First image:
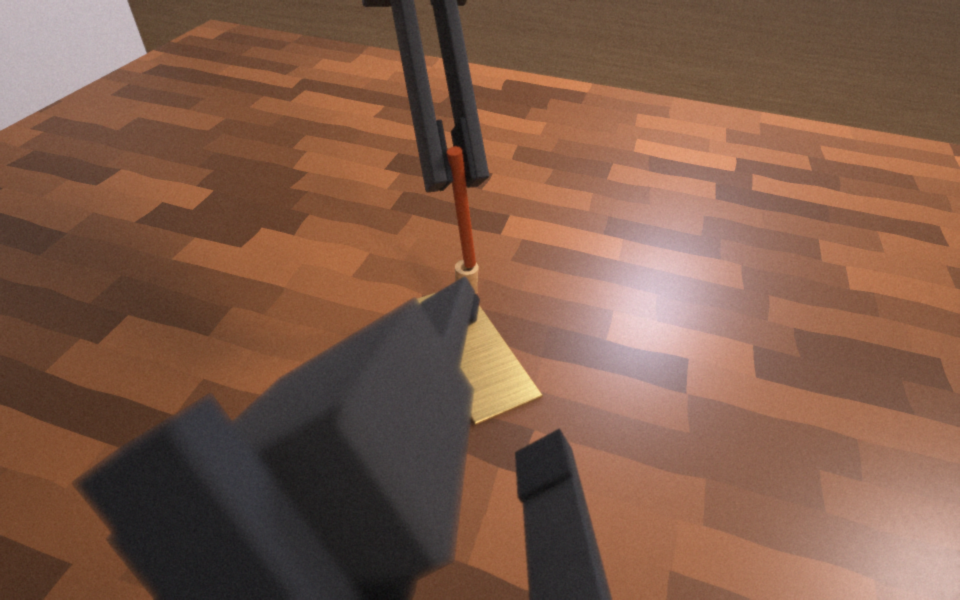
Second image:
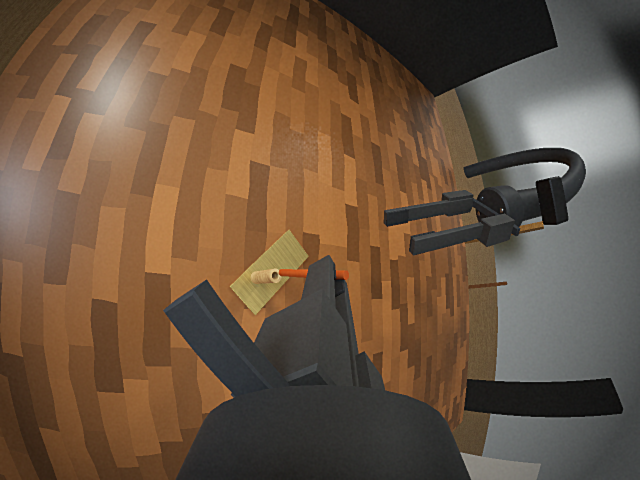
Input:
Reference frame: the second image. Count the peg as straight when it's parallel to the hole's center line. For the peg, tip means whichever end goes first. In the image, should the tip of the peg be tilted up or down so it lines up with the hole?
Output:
down

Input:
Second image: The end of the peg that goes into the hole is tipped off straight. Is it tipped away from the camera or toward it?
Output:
toward

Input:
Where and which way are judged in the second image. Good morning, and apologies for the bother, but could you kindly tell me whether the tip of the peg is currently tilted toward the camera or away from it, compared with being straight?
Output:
Toward

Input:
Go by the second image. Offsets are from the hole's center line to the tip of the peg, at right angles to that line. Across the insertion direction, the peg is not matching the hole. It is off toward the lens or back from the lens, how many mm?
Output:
Back from the lens, 2.9 mm.

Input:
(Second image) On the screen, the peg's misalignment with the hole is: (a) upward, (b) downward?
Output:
(a) upward

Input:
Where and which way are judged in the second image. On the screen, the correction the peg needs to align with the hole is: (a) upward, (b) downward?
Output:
(b) downward
